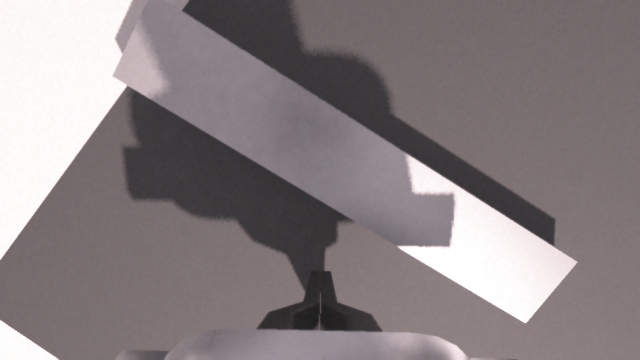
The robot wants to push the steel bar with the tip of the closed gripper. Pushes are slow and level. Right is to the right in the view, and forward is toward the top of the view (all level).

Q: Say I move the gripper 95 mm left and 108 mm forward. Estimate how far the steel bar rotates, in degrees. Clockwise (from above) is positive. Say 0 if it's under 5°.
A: 0
